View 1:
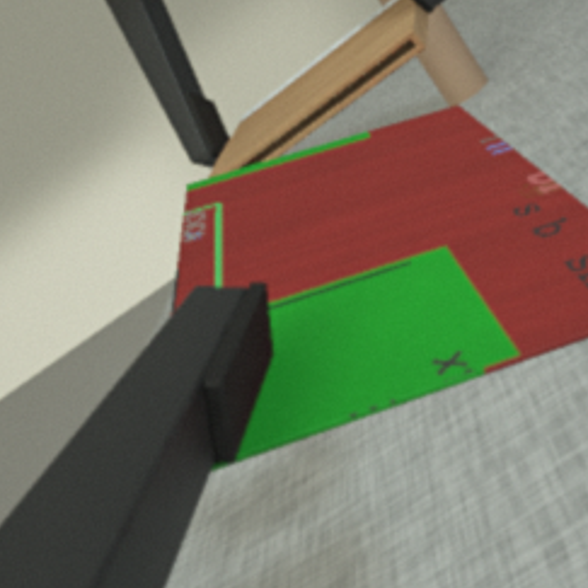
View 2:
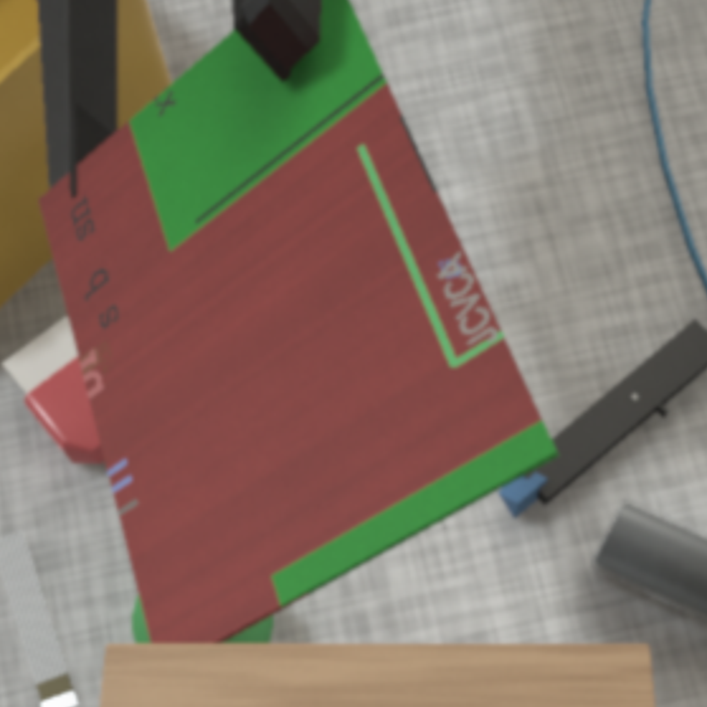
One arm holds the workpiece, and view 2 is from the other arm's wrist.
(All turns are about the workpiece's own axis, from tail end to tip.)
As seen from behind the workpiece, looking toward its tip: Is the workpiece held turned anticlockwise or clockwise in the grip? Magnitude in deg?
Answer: 14 degrees anticlockwise

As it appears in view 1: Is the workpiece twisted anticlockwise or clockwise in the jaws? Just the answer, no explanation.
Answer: Anticlockwise

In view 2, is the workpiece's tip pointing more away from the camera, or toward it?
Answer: Toward

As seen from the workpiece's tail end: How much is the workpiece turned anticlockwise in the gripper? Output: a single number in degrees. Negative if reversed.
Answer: 14

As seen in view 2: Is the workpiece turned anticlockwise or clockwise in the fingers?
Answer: Clockwise
